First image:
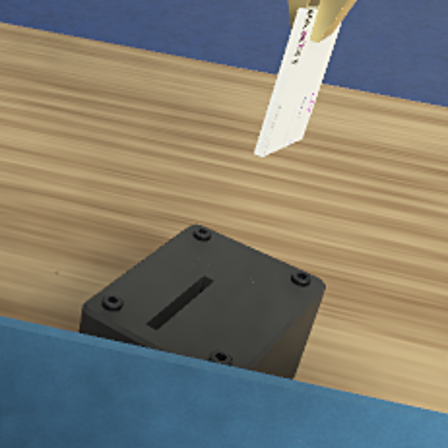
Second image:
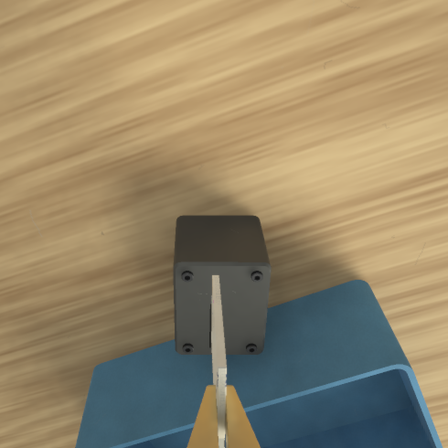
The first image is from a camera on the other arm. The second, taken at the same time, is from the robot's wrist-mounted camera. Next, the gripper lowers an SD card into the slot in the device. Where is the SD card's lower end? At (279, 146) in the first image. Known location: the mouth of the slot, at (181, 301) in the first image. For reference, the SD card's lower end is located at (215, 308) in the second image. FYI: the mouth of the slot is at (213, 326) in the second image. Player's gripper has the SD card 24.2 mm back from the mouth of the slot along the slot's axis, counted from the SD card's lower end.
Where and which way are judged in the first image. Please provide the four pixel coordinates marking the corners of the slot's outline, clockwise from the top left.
(145, 324), (203, 275), (214, 280), (156, 330)
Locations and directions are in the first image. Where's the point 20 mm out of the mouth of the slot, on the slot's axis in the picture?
(198, 224)
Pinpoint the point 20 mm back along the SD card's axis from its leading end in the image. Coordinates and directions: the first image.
(306, 61)
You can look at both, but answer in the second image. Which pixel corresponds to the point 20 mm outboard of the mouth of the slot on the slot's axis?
(215, 376)
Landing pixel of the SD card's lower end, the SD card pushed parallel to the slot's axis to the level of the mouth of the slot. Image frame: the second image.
(211, 252)
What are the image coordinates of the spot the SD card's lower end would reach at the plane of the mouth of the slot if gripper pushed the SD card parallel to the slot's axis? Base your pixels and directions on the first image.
(255, 233)
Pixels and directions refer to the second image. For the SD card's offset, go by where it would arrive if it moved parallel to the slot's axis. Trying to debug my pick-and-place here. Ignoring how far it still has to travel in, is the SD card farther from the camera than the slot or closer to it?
Closer
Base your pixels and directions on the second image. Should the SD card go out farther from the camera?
Yes
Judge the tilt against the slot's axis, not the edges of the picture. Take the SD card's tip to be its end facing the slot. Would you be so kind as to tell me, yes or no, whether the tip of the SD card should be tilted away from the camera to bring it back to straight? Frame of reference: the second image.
No
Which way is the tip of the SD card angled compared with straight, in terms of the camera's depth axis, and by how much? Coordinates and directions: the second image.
Away from the camera, 8°
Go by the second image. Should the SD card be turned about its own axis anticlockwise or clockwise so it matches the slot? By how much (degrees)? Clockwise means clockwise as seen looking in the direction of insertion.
0°
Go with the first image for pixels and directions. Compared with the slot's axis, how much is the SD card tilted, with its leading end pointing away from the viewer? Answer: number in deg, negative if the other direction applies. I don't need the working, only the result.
-8
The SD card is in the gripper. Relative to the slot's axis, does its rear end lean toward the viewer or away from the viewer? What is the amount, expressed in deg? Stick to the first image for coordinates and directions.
Away, 8°
